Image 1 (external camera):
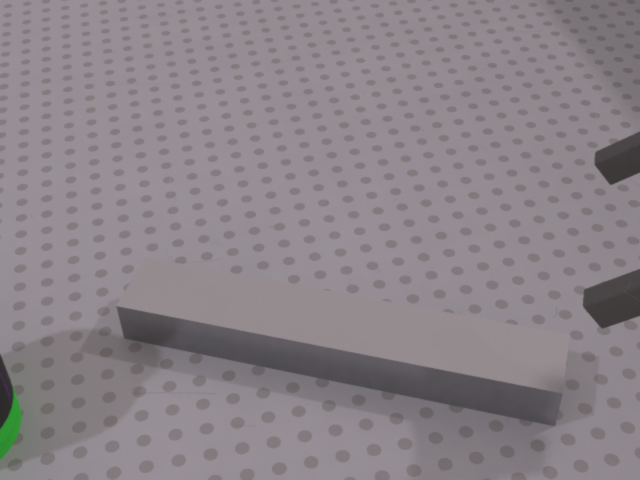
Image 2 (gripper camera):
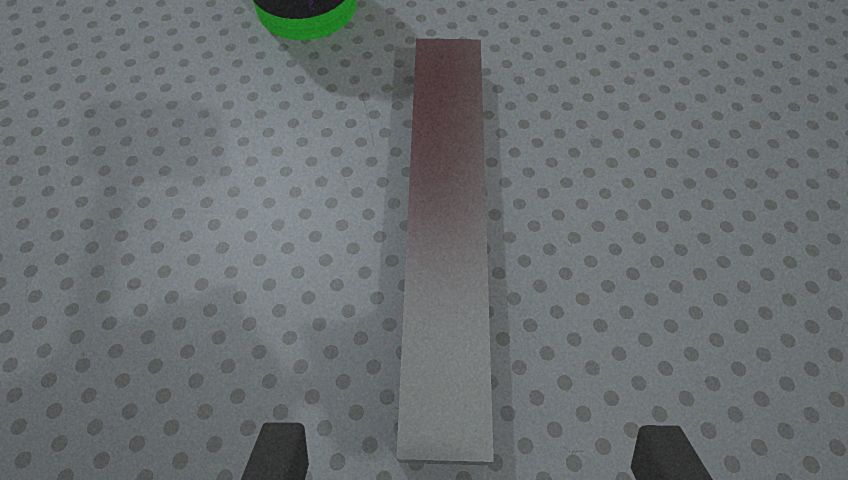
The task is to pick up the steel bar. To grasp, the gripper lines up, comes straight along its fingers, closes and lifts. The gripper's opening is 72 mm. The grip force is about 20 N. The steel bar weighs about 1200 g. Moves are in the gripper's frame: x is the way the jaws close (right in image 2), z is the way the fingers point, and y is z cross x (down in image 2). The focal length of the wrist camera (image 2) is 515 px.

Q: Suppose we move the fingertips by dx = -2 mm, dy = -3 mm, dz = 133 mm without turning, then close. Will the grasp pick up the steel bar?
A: Yes

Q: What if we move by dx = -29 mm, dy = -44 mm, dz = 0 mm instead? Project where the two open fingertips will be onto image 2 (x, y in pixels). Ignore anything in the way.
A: (133, 266) and (518, 269)
